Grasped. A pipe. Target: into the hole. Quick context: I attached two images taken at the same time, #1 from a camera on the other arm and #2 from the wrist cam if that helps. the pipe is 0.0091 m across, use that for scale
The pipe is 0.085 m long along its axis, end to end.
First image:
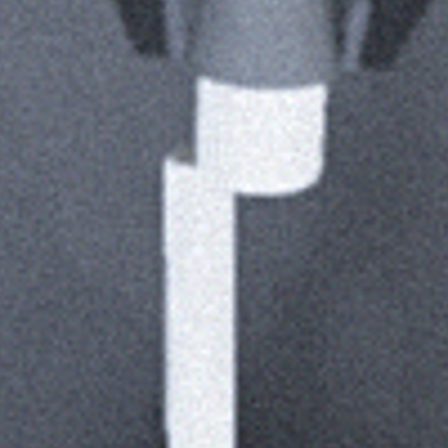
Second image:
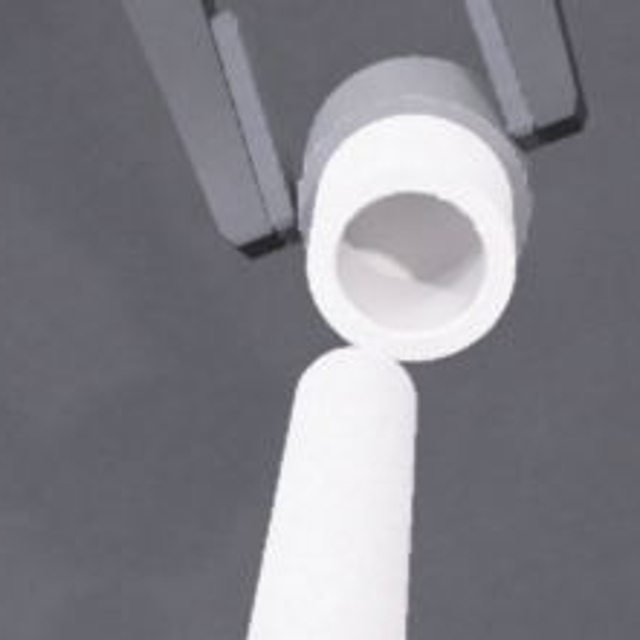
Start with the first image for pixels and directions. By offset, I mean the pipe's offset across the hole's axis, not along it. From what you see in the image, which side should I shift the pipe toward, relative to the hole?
The right
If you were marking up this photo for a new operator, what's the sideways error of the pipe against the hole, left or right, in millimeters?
Left, 7.6 mm
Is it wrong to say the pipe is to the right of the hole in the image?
Yes
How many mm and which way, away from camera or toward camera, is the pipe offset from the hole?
8.2 mm away from the camera.
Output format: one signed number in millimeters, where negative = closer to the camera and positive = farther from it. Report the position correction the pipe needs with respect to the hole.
-8.2
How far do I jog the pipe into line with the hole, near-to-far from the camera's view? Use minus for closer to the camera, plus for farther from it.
-8.2 mm
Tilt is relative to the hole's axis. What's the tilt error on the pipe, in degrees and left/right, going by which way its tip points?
2° left
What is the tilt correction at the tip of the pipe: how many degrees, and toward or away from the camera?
6° toward the camera
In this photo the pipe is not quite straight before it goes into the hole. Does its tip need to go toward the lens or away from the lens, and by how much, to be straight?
Toward the lens, 6°
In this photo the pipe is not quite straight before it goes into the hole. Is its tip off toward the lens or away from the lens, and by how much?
Away from the lens, 6°
